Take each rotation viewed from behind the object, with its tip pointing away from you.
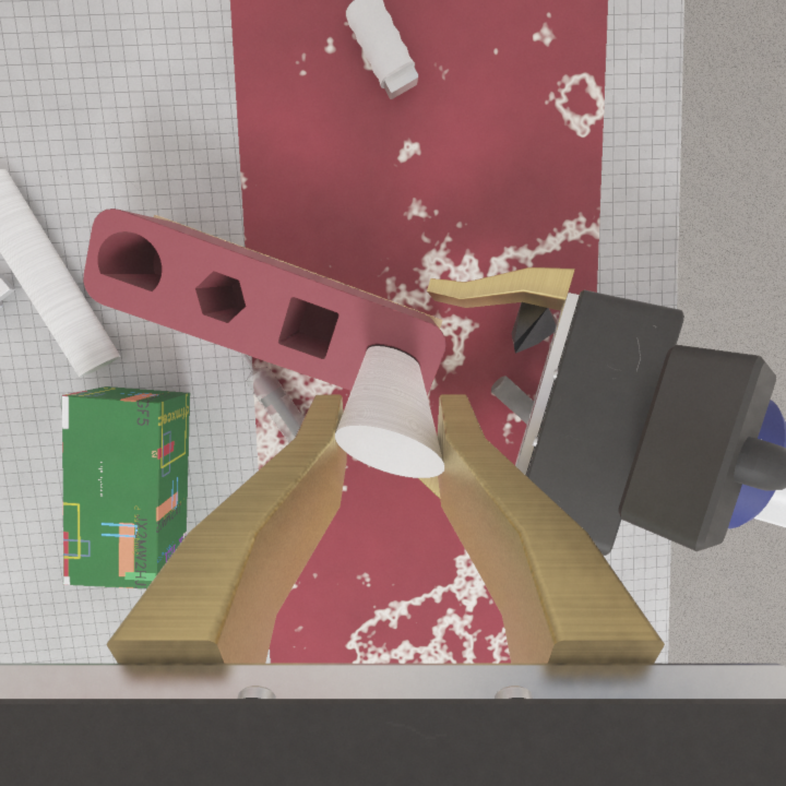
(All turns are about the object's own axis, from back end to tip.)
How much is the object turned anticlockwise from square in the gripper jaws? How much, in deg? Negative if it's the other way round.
-20

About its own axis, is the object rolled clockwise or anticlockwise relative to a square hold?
Clockwise
